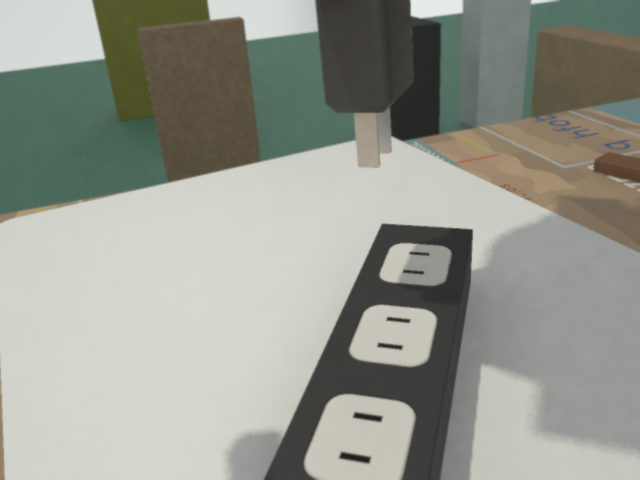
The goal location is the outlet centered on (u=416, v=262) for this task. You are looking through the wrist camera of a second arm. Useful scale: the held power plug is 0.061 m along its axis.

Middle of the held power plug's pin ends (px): [375, 159]
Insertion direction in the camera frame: [0.07, 0.89, 0.46]
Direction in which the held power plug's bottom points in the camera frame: [0.10, 0.90, 0.43]
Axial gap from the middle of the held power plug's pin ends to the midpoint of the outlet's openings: 40.3 mm
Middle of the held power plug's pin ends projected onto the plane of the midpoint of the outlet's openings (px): [379, 276]
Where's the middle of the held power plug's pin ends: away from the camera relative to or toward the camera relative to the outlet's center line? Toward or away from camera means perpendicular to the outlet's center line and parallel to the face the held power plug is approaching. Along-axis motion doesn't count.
Toward
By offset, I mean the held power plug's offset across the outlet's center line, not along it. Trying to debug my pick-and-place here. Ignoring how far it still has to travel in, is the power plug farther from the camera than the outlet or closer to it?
Closer
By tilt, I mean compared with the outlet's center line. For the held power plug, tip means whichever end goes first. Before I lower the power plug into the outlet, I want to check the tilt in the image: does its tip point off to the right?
Yes
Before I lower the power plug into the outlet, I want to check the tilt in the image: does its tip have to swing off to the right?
No
